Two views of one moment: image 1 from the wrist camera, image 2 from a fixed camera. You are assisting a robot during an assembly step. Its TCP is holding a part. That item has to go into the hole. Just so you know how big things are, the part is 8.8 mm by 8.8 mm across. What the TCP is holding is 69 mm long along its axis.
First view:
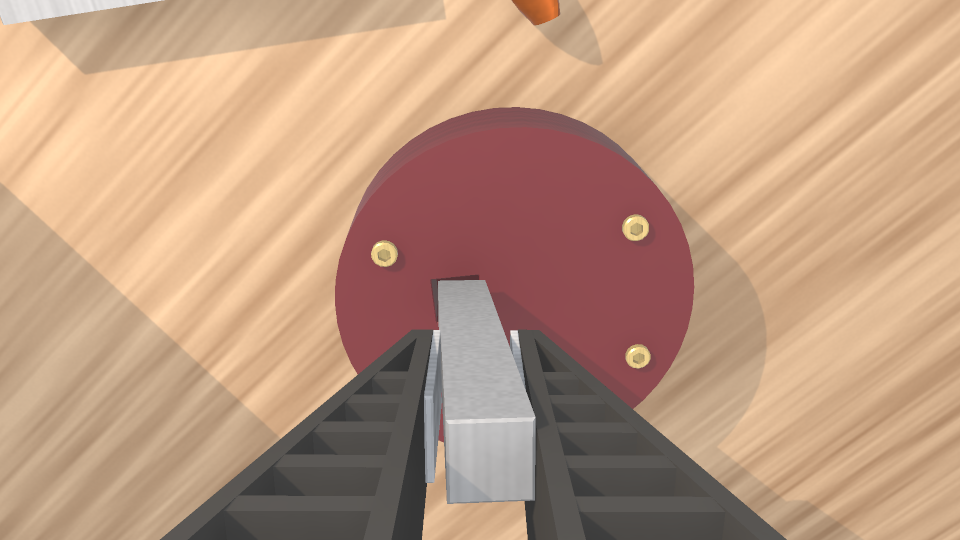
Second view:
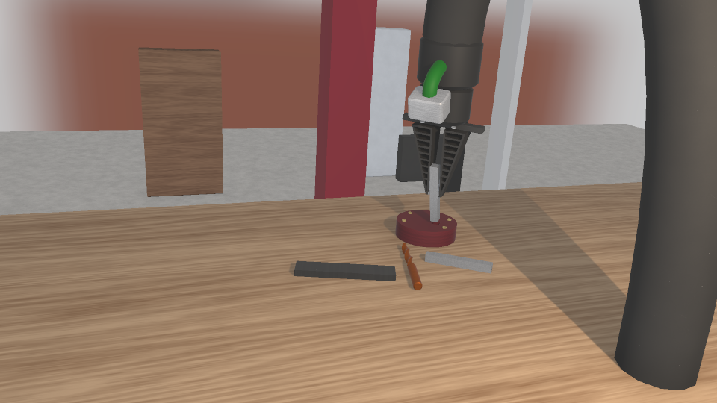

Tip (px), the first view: x=461, y=302
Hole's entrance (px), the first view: x=457, y=299
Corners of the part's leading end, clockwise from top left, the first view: x=437, y=280, x=484, y=279, x=485, y=325, x=438, y=326
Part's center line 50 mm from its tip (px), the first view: x=478, y=395
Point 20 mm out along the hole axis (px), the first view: x=458, y=349
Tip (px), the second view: x=435, y=219
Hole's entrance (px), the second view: x=435, y=222
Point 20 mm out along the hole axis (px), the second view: x=437, y=206
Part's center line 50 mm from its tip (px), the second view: x=434, y=181
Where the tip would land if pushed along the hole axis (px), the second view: x=434, y=223
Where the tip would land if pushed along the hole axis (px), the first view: x=461, y=294
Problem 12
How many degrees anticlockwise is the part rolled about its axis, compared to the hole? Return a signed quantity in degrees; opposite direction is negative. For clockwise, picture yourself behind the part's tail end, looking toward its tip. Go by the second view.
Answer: -6
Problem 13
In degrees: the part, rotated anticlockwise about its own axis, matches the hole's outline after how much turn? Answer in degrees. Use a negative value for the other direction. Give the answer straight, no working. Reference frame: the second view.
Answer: +6
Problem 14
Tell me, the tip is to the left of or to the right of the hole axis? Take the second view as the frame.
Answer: Left
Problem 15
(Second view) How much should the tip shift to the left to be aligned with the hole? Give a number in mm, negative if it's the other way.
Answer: -1.0
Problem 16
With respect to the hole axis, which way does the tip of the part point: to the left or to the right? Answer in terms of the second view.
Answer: Right
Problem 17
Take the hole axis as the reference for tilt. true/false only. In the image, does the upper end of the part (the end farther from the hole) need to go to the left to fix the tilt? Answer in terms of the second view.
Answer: false
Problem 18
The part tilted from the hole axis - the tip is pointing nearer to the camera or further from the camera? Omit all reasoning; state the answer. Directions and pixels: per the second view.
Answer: Further
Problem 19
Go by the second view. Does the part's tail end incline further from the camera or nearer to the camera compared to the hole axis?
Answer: Nearer
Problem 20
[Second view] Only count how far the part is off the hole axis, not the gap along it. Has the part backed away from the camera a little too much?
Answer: No
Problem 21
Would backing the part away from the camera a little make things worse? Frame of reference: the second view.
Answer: No
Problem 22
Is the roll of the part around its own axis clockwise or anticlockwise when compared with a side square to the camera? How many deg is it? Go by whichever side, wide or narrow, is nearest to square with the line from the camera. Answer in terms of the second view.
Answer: Unclear from this view: somewhere between 38° clockwise and 22° anticlockwise. A closer look or another angle would help.
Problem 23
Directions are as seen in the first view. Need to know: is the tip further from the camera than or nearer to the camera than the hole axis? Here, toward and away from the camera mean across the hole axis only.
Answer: Nearer
